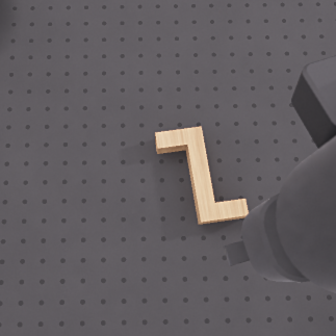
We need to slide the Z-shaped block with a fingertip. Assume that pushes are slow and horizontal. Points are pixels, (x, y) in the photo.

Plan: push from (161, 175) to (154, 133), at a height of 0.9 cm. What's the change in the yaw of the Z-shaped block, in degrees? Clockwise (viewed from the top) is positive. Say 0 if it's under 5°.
17
